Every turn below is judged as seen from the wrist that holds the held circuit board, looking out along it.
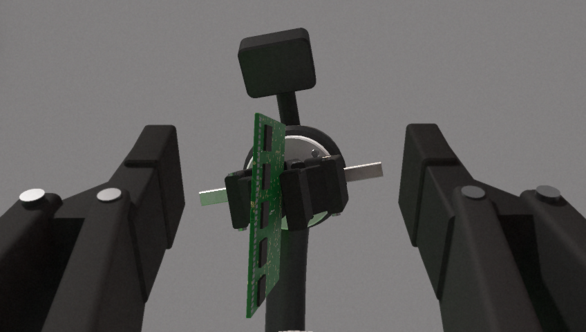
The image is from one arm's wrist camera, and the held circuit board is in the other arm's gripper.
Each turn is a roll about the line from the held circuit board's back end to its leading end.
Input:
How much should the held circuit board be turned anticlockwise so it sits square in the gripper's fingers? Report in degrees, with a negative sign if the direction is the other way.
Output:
-12
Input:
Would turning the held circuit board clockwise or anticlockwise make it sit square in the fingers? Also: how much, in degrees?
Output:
Clockwise, 12°
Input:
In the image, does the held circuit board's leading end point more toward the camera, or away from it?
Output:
Toward
